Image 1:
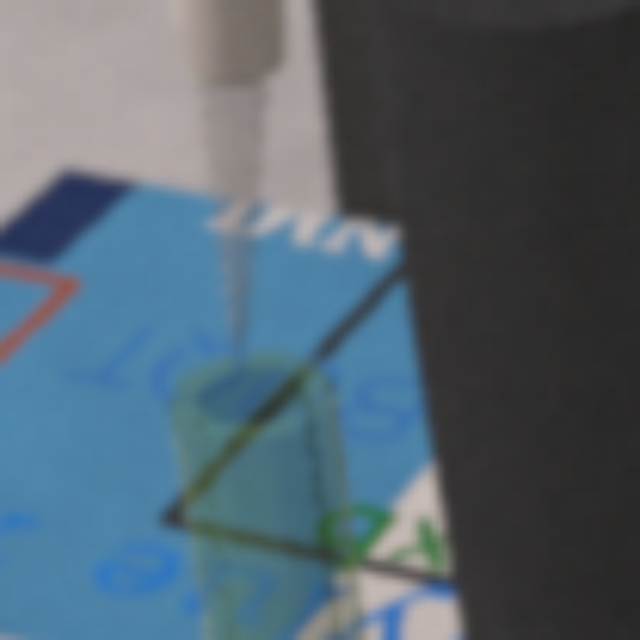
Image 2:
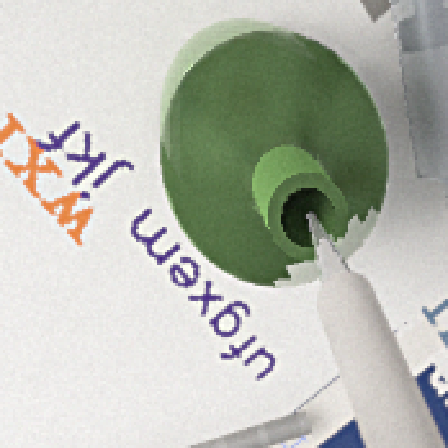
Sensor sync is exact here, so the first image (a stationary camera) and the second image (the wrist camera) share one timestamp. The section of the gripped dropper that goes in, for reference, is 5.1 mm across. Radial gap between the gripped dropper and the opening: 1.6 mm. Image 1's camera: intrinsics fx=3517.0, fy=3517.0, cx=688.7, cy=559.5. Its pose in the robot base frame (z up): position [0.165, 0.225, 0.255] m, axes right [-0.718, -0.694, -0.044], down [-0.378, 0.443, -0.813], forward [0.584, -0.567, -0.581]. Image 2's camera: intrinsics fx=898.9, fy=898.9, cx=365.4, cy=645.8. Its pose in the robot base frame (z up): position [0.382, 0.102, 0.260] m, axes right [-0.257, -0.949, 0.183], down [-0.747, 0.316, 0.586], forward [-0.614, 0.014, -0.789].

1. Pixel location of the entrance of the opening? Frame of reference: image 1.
[252, 395]

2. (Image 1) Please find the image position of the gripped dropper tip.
[239, 343]

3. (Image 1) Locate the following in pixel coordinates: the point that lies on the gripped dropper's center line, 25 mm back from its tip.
[233, 73]

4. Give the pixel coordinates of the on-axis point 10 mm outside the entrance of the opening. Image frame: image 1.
[236, 281]

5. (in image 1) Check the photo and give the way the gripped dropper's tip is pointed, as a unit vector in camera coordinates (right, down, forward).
[-0.07, 0.72, 0.69]

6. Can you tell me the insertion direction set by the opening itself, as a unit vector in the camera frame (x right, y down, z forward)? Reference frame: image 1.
[0.04, 0.81, 0.58]

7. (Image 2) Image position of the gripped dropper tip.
[311, 215]

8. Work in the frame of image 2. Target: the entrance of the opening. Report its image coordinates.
[308, 217]

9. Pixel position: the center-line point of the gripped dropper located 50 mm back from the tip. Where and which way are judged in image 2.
[385, 398]

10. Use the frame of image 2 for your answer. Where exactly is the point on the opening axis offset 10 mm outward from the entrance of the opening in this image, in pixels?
[317, 232]

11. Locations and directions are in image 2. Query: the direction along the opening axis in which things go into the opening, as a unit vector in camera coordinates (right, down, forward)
[-0.18, -0.59, 0.79]

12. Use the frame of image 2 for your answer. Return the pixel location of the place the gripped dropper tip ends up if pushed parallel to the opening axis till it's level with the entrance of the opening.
[307, 210]

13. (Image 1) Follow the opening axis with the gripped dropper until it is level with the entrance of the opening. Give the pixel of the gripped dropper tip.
[245, 389]

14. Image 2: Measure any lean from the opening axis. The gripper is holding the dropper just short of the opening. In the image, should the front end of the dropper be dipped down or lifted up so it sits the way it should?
down

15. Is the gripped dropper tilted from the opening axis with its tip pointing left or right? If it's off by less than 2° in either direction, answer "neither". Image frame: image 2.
neither

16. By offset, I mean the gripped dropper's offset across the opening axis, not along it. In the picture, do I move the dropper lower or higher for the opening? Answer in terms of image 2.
Move it lower in the picture.

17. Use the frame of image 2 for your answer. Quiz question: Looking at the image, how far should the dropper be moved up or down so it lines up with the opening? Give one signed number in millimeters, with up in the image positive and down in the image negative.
-1.1 mm

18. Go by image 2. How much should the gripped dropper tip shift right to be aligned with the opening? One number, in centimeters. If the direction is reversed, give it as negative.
+0.01

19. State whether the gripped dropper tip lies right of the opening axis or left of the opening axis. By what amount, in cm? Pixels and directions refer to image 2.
left, 0.01 cm
